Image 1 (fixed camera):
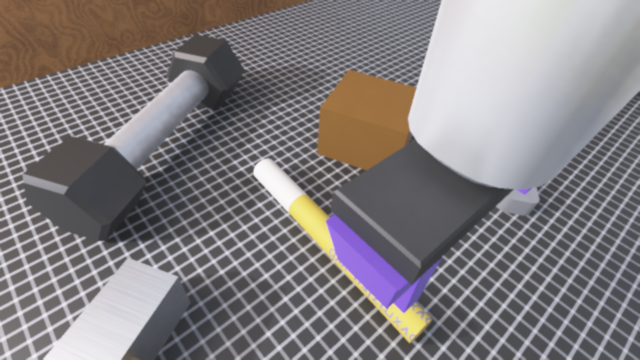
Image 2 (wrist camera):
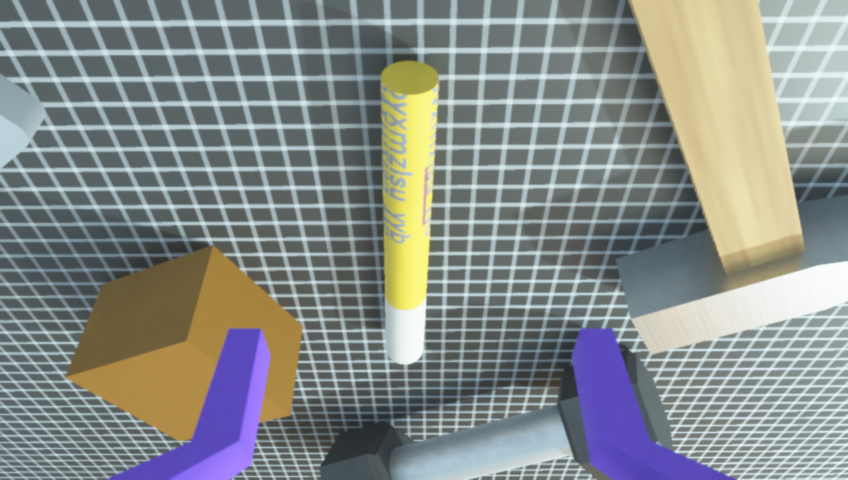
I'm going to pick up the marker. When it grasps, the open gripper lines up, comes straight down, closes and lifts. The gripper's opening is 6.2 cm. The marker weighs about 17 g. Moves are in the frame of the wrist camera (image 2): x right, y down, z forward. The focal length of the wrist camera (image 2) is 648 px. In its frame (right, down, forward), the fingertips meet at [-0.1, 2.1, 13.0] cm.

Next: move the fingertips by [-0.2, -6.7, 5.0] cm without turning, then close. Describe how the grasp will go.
It's held firmly, and lifts cleanly.

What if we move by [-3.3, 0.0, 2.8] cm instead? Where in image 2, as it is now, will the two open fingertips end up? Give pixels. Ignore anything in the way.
[158, 324] and [413, 324]

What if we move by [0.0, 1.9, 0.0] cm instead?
[264, 439] and [574, 439]

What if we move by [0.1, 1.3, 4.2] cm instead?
[308, 367] and [542, 367]

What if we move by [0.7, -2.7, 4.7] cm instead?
[332, 214] and [559, 215]

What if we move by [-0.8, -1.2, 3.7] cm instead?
[268, 274] and [510, 274]

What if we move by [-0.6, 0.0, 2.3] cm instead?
[263, 327] and [526, 327]
